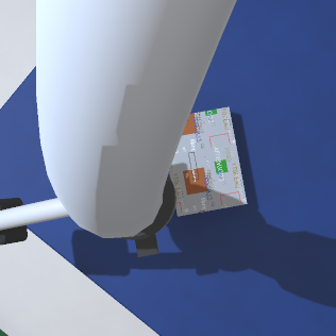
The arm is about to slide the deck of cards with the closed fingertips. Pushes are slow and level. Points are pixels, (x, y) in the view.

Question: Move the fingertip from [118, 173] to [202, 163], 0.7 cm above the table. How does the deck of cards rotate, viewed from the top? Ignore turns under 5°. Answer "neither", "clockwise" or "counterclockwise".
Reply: neither
